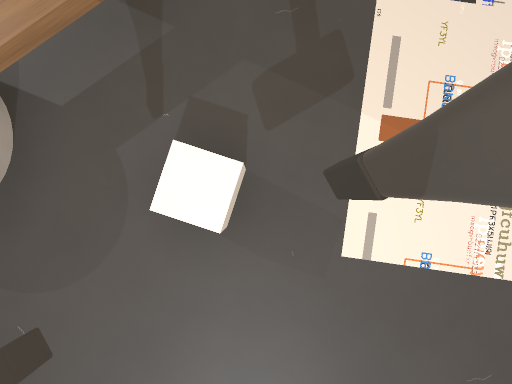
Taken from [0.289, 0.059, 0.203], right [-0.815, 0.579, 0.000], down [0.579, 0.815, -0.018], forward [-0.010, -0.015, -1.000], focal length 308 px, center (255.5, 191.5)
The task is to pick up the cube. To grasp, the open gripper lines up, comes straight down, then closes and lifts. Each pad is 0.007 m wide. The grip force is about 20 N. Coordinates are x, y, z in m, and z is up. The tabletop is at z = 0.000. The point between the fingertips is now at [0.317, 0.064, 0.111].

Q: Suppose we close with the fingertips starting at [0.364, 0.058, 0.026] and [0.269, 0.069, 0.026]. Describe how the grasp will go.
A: It slips out as the fingers close.
